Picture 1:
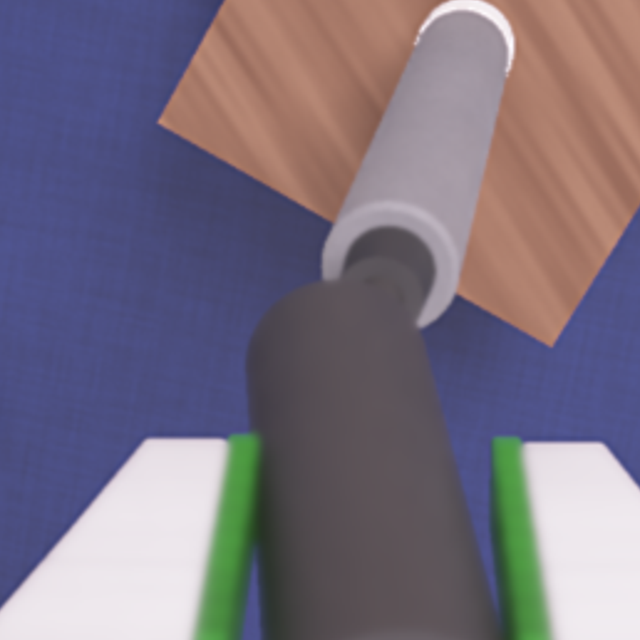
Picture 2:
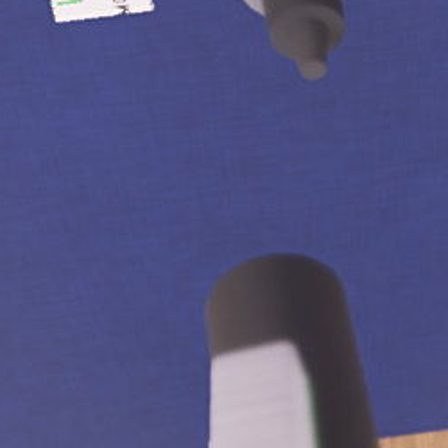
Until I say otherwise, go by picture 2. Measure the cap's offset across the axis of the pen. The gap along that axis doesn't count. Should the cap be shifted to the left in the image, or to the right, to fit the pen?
It should be shifted to the right.

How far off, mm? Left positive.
6.7 mm

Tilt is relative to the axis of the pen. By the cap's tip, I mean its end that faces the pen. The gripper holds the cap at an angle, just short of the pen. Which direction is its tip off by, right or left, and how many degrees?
Left, 2 degrees

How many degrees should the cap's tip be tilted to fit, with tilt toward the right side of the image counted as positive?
2°

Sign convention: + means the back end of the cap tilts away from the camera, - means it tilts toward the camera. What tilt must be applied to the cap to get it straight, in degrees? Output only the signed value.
+12

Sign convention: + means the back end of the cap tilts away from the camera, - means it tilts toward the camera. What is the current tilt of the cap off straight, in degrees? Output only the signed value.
-12
